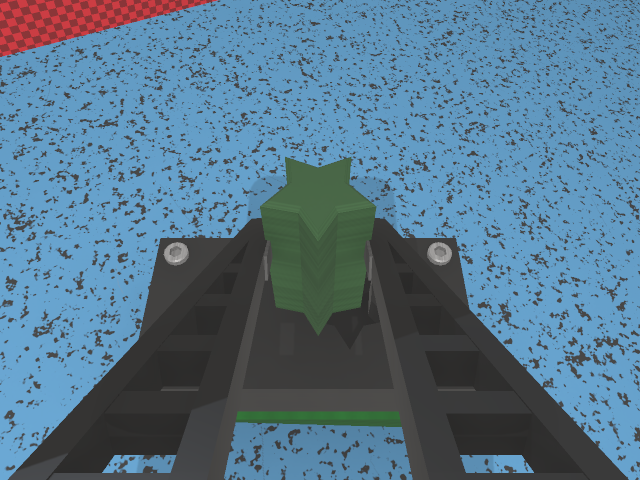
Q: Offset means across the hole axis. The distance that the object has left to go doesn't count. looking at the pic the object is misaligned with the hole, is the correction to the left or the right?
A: to the right
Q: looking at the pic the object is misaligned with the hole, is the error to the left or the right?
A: to the left
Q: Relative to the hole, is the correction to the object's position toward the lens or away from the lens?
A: Away from the lens
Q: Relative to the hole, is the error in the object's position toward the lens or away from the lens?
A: Toward the lens
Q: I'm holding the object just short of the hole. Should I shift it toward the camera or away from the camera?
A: I should shift it away from the camera.
